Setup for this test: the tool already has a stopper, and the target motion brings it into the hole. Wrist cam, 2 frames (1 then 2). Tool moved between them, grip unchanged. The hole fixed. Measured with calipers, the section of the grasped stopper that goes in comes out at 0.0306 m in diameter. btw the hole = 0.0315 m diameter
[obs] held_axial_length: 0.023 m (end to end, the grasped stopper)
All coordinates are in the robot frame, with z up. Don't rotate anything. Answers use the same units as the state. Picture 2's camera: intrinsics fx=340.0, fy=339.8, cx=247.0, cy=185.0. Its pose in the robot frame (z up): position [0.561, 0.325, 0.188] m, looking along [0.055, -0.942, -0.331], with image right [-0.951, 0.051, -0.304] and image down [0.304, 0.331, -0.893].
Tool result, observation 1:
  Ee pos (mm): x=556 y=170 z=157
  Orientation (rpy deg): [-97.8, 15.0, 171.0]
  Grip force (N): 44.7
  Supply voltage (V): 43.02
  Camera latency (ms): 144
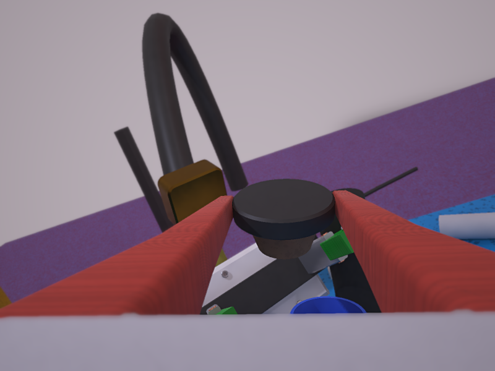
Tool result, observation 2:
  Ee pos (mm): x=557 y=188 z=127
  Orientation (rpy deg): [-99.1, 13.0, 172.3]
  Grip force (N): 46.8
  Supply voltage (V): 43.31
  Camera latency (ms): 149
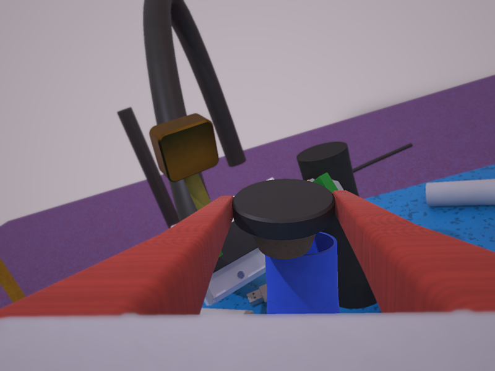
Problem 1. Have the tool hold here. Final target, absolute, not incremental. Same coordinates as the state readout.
x=557 y=188 z=127
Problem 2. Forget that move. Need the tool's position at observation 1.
x=556 y=170 z=157
